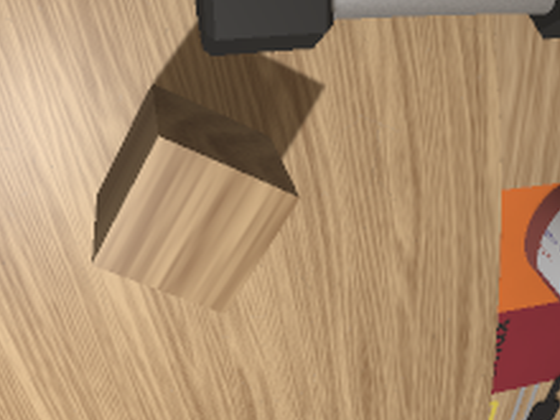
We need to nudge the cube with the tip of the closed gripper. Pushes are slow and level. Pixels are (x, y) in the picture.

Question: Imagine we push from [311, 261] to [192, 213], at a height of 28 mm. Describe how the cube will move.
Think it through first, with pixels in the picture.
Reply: In the picture, it goes mostly left.
The center of mass is at [188, 195].
The push's line passes below the center of mass.
Pushing left, below the center of mass, turns it clockwise.
Answer: It slides, and turns clockwise by about 10° (seen from above).
